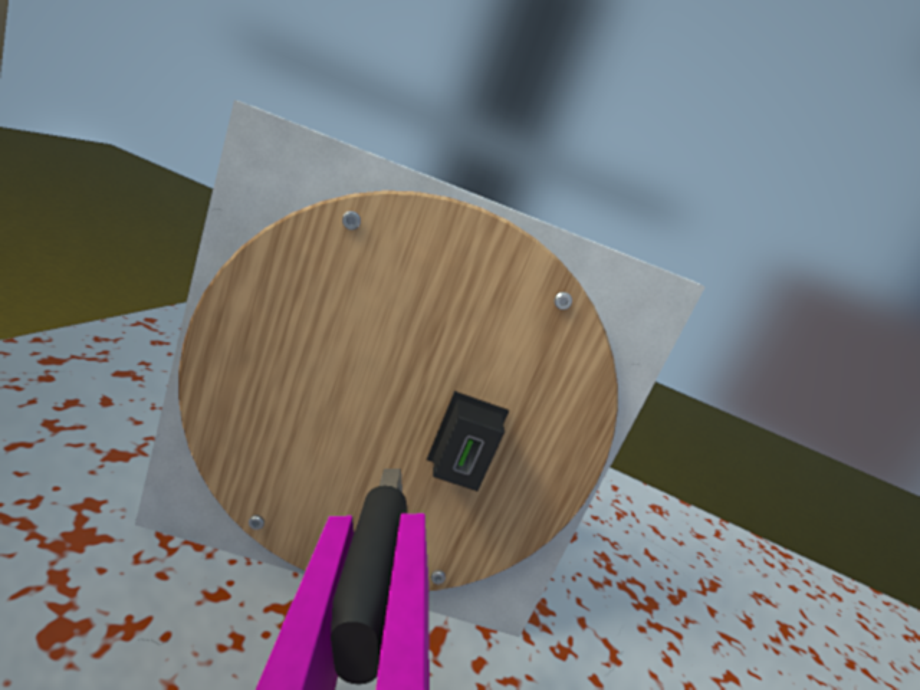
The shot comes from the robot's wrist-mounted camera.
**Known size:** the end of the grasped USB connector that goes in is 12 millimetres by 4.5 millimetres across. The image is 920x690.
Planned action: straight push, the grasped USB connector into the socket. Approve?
Not yet. Twist the grasped USB connector 22.5 degrees clockwise, as seen from its rear end. Move the grasped USB connector 21 mm right and 8 mm away from the camera. Then push it straight in.
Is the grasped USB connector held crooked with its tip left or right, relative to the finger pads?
right
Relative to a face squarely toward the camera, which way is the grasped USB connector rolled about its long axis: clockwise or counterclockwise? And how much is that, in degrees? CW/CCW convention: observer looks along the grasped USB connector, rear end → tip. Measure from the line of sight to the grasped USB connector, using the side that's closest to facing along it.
counterclockwise, 15.0 degrees
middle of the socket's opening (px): (468, 455)
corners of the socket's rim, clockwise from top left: (468, 437), (482, 441), (468, 473), (454, 468)
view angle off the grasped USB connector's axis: 33.3 degrees
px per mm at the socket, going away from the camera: 2.8
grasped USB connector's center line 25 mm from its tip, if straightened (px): (382, 553)
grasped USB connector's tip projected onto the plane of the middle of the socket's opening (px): (404, 431)
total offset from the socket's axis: 22 mm
